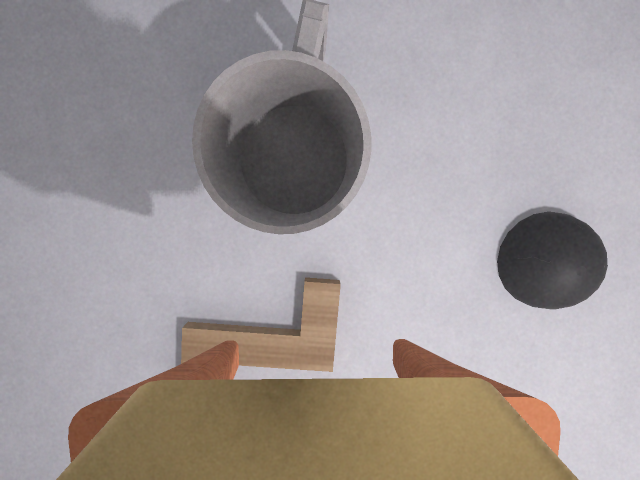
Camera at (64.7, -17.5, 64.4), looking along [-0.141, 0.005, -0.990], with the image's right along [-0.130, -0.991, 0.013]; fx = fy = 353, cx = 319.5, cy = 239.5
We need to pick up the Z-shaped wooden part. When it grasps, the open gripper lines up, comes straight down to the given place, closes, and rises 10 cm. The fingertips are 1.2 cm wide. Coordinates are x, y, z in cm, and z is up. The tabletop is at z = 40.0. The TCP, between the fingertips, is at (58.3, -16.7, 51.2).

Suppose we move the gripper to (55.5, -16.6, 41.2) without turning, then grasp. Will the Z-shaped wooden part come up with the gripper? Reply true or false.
false

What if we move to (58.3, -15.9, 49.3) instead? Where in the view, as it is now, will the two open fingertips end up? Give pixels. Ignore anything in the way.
(229, 337) and (365, 336)

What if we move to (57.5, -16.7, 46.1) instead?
(261, 324) and (373, 323)
